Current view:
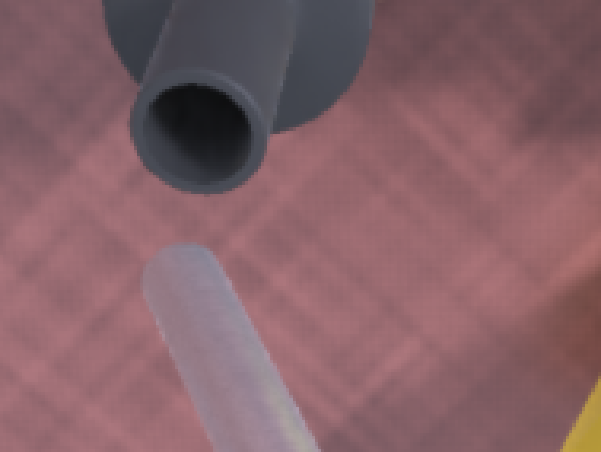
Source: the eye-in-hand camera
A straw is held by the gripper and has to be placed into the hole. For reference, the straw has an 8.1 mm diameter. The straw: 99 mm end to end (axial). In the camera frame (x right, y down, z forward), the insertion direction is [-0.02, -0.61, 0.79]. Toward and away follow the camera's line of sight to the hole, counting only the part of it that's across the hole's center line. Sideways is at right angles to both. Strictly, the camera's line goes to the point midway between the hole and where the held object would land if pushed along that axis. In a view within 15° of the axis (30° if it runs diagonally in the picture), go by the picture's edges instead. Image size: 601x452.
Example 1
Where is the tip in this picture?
[182, 279]

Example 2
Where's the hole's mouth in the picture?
[198, 134]

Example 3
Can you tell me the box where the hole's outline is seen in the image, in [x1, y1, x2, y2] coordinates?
[143, 83, 252, 184]

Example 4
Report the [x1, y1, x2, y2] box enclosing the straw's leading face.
[141, 243, 222, 315]

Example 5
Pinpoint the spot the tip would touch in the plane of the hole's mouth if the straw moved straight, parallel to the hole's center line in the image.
[209, 187]

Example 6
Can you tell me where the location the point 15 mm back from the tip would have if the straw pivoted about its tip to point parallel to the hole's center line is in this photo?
[158, 361]

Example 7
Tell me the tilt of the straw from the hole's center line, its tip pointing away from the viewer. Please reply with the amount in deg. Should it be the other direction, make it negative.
9

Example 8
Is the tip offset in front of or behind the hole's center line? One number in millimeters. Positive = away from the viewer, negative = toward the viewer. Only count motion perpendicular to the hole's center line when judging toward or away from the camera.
5.7

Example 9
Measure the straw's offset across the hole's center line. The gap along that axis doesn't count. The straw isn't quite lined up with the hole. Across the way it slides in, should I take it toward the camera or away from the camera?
toward

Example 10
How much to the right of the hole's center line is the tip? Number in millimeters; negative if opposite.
2.7

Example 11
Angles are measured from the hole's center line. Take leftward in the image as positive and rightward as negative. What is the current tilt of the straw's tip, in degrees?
20°

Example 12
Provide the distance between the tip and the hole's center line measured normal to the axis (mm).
6.3
